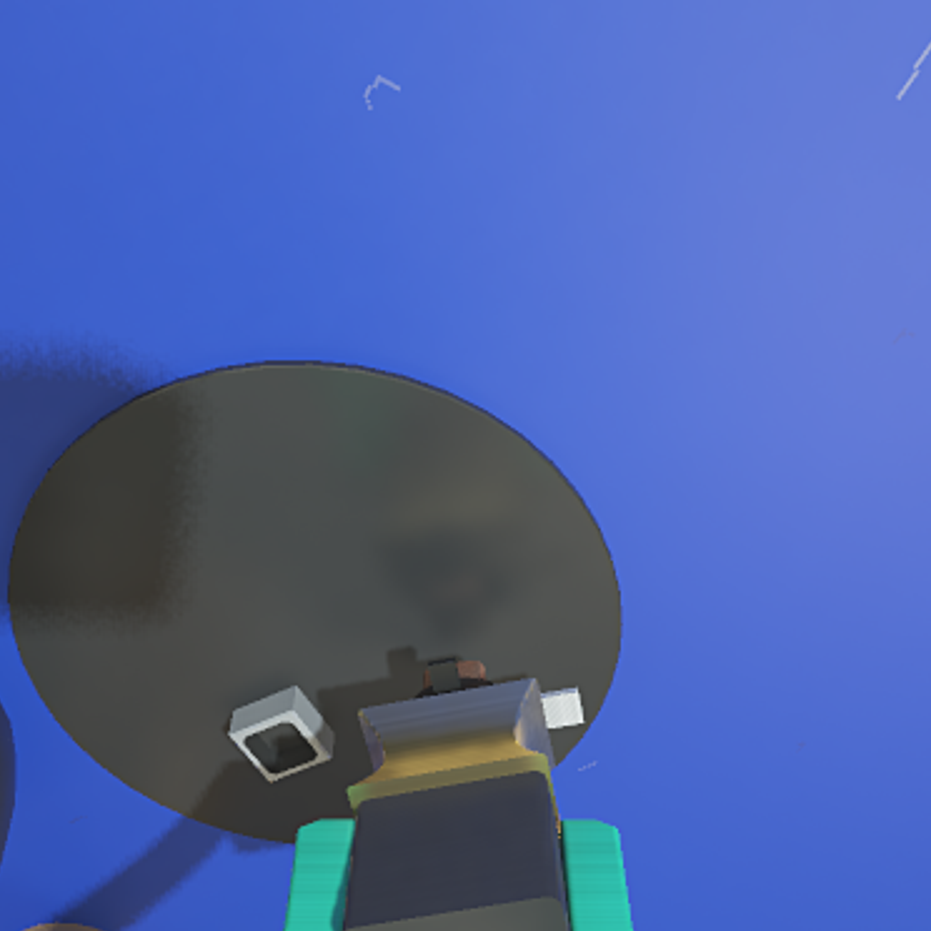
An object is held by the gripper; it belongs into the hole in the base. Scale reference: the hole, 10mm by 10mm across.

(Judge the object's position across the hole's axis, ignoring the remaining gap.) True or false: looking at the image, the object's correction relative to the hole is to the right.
False
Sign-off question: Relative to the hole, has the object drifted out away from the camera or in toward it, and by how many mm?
In toward the camera, 18.3 mm
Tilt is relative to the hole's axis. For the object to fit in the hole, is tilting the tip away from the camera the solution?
No
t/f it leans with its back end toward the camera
true
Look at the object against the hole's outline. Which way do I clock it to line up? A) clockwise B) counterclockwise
B
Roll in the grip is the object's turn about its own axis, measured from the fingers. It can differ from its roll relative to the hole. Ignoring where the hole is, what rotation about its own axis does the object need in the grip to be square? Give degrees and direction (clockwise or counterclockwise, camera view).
11.8° clockwise
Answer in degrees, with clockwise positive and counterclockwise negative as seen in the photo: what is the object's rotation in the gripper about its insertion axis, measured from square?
-11.8°
